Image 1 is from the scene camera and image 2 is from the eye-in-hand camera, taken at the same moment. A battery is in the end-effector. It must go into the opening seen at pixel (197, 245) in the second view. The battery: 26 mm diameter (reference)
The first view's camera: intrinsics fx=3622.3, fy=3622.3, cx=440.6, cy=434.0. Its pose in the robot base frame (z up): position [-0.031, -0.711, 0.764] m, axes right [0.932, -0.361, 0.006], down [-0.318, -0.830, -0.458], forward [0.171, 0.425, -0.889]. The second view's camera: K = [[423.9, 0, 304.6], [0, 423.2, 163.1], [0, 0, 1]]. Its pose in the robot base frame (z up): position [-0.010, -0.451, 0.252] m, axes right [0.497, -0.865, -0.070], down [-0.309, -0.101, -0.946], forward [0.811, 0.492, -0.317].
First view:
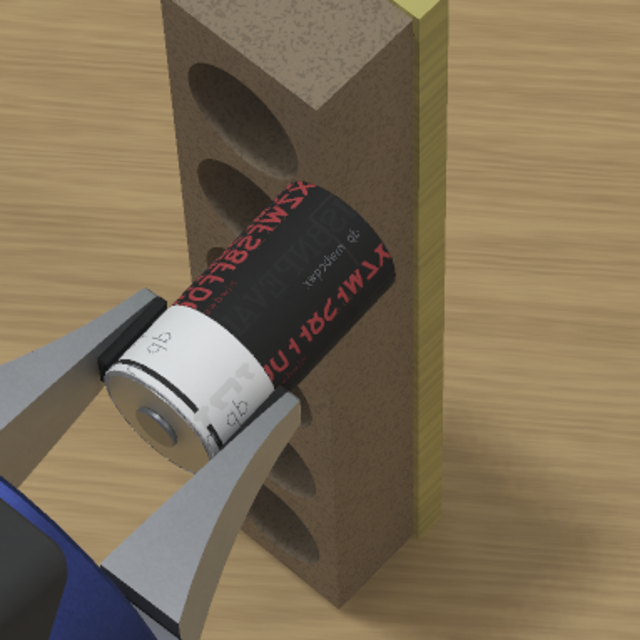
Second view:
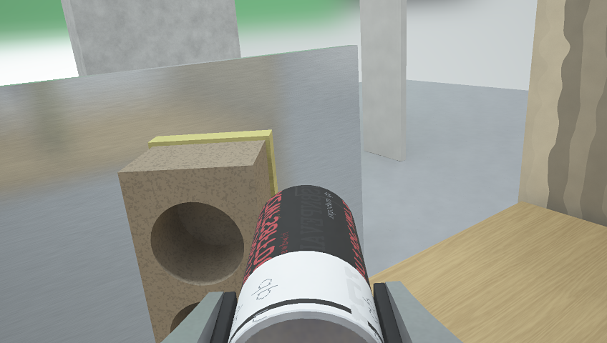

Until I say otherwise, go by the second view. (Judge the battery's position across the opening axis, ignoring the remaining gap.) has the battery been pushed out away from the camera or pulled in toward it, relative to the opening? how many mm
pulled in toward the camera, 21 mm
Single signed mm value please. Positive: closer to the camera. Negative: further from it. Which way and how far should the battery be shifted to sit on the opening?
-21
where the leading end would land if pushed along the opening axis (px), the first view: (375, 200)
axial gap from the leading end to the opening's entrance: 9 mm
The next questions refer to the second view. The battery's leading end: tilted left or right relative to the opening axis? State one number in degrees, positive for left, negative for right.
2
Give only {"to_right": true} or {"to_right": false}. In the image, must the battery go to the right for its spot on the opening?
{"to_right": false}
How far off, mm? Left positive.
-27 mm
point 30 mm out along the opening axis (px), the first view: (131, 225)
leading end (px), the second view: (305, 230)
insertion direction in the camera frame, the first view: [0.66, -0.66, 0.35]
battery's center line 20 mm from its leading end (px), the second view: (305, 272)
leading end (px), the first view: (341, 233)
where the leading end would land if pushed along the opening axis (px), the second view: (307, 214)
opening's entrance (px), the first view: (242, 121)
